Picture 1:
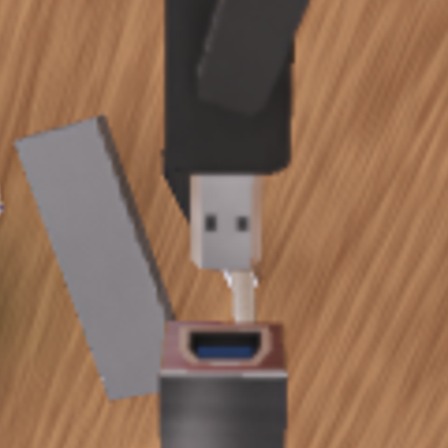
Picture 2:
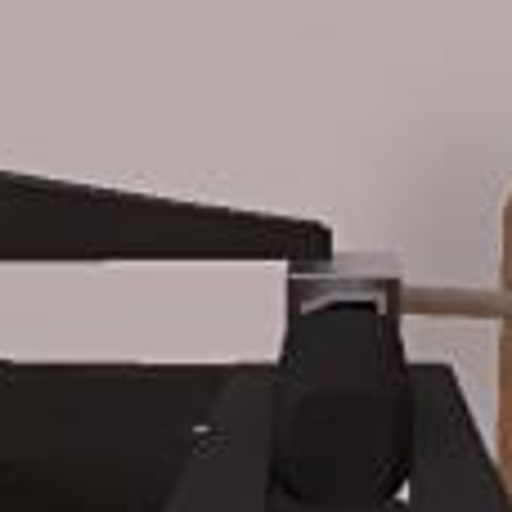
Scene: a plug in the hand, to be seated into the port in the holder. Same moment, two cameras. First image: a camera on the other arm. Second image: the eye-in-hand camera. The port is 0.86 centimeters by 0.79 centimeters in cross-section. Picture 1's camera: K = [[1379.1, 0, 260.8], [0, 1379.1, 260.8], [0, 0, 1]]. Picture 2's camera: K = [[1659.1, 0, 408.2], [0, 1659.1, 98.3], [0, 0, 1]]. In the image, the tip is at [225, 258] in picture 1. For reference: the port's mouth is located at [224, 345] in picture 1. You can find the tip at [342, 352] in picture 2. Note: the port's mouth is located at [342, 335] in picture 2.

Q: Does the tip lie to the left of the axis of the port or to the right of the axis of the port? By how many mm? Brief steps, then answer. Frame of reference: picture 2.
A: Tip at [342, 352], port at [342, 335]
Gap along the axis ≈ 11.1 mm
Pushed straight in, it lands at [342, 335]
Its miss has a component of 0.0 px right
Scale that way ≈ 8.38 px/mm
Offset = 0.0 / 8.38 = 0.0 mm
=> 0.0 mm
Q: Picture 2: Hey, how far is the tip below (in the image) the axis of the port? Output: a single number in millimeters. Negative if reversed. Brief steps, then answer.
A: Tip at [342, 352], port at [342, 335]
Gap along the axis ≈ 11.1 mm
Pushed straight in, it lands at [342, 335]
Its miss has a component of 0.0 px toward the bottom of the picture
Scale that way ≈ 8.34 px/mm
Offset = 0.0 / 8.34 = 0.0 mm
=> 0.0
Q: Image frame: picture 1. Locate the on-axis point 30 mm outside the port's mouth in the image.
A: [228, 98]
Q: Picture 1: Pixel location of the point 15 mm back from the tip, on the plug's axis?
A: [228, 132]
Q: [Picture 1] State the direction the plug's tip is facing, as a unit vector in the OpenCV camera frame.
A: [-0.03, 0.92, 0.38]
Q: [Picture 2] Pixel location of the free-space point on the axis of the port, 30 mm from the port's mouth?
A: [342, 386]
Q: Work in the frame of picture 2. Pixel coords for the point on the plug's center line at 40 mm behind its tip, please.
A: [341, 435]
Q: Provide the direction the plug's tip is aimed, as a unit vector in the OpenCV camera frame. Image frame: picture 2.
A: [-0.04, -0.03, 1.00]
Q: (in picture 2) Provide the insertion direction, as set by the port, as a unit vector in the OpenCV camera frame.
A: [-0.04, -0.03, 1.00]
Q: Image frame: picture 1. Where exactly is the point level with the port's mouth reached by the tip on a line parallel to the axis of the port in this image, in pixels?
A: [224, 345]
